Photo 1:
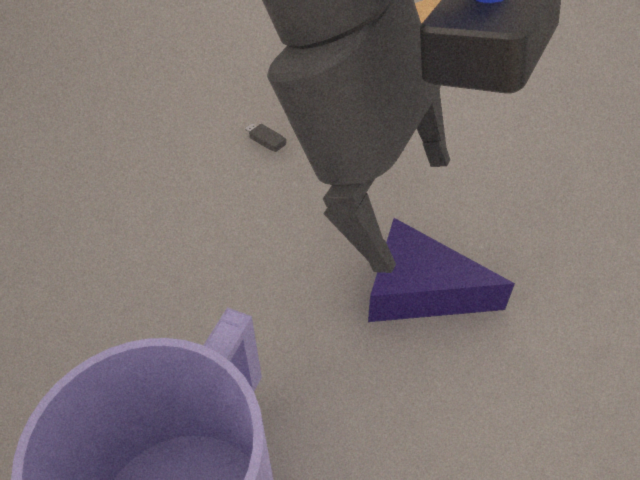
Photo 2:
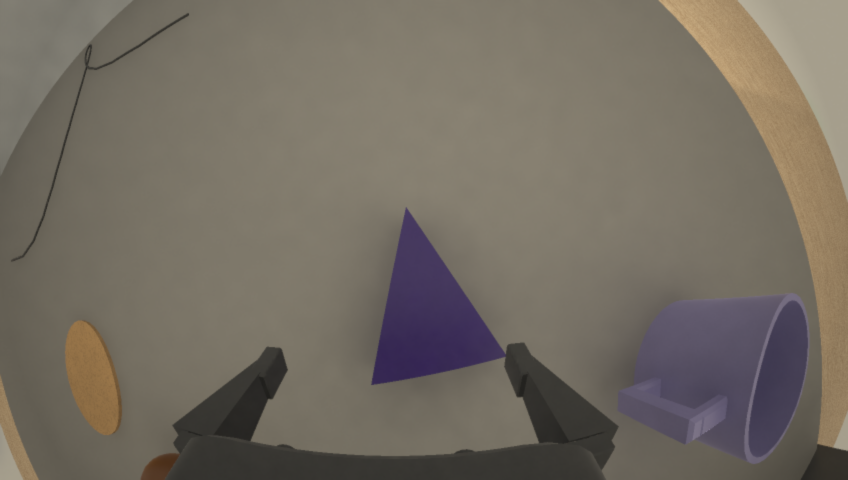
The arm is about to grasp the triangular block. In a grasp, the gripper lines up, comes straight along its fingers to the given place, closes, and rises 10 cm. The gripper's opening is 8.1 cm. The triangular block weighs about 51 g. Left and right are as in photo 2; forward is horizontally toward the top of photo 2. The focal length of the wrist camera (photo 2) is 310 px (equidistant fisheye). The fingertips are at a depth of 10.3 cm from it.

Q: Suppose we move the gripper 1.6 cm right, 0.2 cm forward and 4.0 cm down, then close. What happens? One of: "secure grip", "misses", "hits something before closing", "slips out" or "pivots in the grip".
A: secure grip
